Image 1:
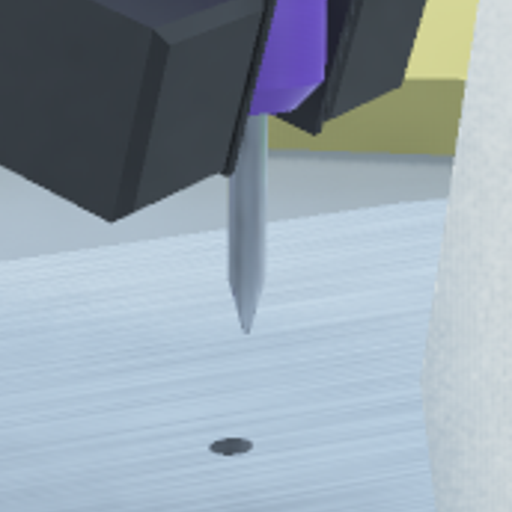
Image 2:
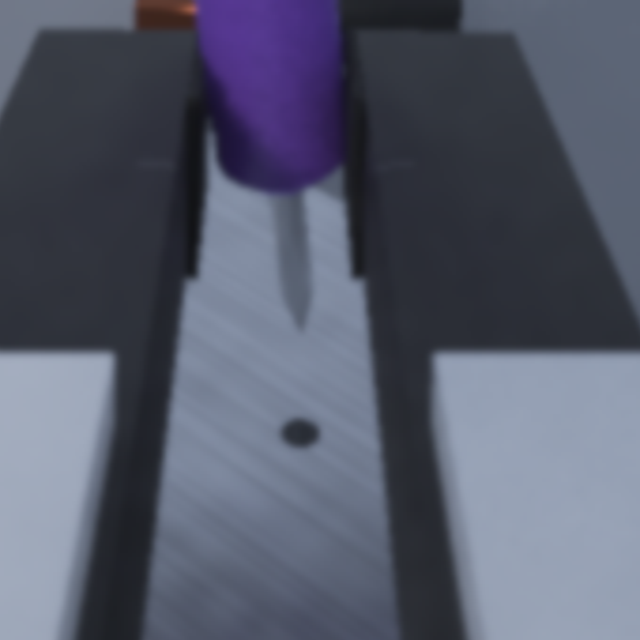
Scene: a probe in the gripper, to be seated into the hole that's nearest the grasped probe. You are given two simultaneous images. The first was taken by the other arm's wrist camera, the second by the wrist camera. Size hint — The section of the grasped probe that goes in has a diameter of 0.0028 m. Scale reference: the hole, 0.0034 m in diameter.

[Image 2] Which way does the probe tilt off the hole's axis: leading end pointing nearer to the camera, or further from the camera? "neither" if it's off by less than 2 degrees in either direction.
neither

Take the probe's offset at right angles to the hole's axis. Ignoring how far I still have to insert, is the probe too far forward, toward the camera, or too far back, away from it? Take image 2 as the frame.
It's too far back.

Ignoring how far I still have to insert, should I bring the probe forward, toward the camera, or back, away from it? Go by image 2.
I should bring it forward.

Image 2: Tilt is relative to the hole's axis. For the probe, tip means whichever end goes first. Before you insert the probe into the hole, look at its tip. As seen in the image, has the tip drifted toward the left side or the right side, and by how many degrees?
The right side, 6 degrees

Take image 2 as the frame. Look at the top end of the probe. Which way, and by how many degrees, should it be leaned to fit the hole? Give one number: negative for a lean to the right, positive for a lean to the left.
-6°
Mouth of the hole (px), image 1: (231, 446)
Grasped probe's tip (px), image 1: (246, 333)
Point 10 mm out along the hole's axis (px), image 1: (223, 322)
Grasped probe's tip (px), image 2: (301, 331)
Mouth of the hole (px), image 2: (300, 433)
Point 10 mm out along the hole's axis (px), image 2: (301, 342)
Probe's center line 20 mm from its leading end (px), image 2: (280, 134)
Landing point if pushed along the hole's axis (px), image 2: (300, 415)
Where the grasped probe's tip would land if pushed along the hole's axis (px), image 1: (252, 450)

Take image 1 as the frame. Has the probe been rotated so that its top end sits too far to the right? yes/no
yes

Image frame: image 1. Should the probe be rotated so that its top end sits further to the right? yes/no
no
